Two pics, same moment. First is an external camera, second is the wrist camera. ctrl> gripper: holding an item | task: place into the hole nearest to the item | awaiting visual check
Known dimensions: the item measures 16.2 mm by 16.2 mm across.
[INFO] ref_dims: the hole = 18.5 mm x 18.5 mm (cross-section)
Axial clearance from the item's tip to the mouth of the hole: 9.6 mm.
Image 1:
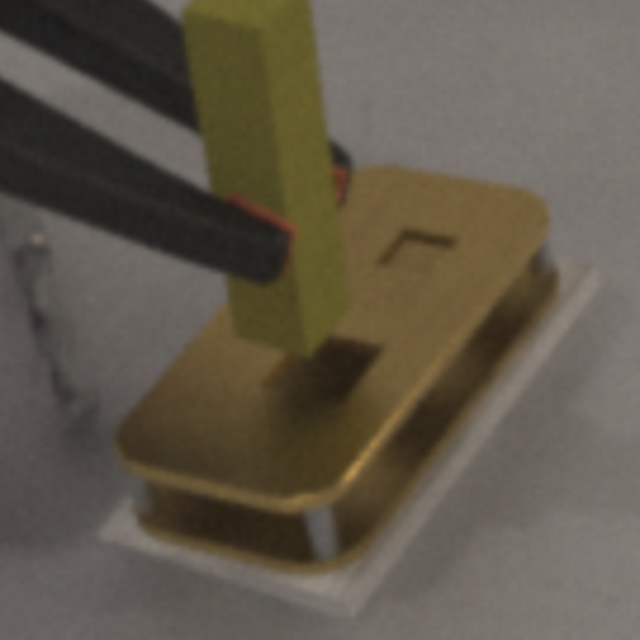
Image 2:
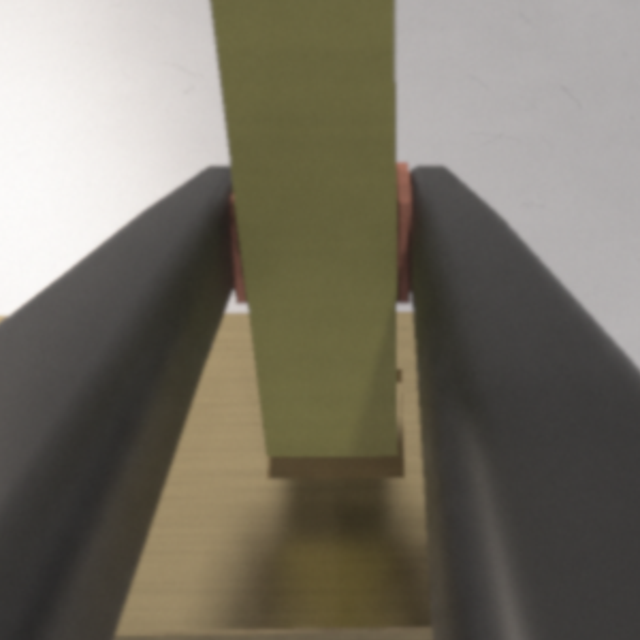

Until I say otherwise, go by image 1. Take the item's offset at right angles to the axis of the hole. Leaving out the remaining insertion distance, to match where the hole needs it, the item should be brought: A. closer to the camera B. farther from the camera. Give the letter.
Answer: A
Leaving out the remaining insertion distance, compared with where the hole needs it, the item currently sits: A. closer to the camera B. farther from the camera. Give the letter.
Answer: B
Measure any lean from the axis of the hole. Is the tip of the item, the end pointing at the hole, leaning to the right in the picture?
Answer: No
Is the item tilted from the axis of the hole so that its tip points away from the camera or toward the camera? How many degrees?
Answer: away, 2 deg
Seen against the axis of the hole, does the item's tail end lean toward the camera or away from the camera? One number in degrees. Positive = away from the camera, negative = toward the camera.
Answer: -2
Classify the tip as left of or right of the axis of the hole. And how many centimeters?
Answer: left, 0.37 cm
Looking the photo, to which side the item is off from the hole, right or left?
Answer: Left
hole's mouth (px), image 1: [323, 366]
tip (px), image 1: [293, 322]
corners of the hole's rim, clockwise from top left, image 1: [305, 329], [387, 346], [341, 404], [258, 386]
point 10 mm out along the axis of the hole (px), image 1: [313, 325]
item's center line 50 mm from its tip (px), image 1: [260, 106]
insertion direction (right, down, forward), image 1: [0.15, 0.74, 0.66]
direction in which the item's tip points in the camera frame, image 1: [0.08, 0.72, 0.68]
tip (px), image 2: [334, 406]
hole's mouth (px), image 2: [337, 421]
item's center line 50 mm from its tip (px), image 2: [314, 69]
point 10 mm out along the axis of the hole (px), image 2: [335, 375]
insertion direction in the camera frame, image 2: [0.00, 0.74, 0.67]
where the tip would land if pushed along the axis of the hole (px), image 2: [336, 449]
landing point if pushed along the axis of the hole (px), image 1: [302, 362]
